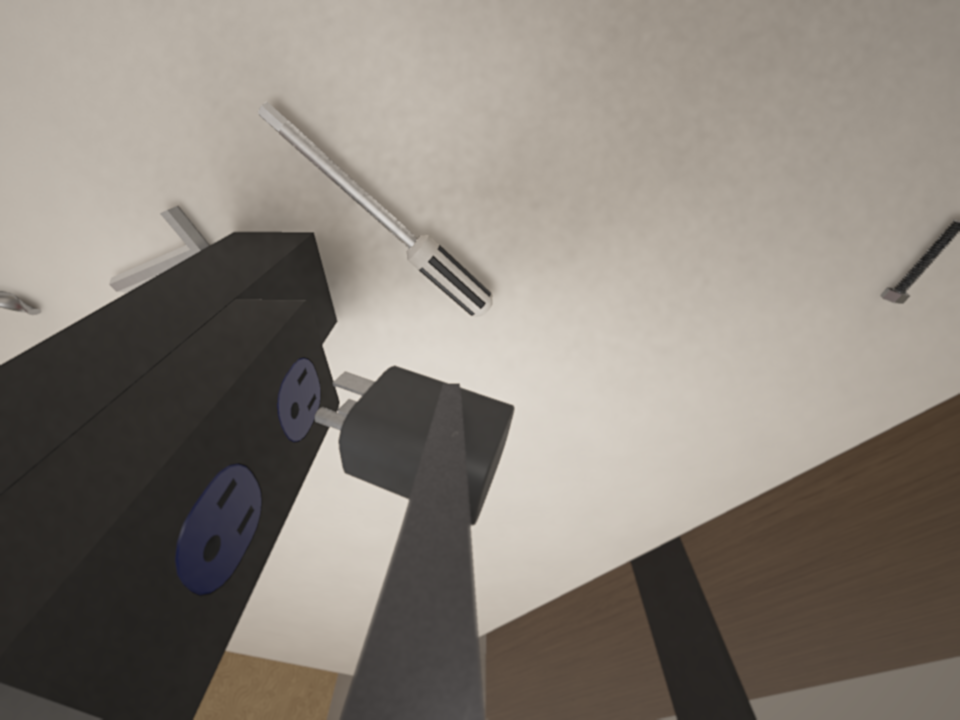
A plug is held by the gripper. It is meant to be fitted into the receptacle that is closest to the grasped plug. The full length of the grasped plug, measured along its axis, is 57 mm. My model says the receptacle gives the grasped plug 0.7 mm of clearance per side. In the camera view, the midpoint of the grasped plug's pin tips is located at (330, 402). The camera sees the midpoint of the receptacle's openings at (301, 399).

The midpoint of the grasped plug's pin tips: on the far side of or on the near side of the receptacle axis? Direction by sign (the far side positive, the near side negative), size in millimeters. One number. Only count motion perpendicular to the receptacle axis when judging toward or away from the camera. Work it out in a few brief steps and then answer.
Tip at (330, 402), receptacle at (301, 399)
Gap along the axis ≈ 16.8 mm
Pushed straight in, it lands at (279, 401)
Its miss has a component of 22.2 px to the near side
Scale that way ≈ 1.53 px/mm
Offset = 22.2 / 1.53 = 14.5 mm
Answer: -14.5
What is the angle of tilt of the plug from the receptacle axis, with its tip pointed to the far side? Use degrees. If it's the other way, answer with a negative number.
8
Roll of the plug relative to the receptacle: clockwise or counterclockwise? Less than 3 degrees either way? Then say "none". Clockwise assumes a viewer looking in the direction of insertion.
none
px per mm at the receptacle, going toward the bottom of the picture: 2.8
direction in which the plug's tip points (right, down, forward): [-0.94, -0.30, 0.19]
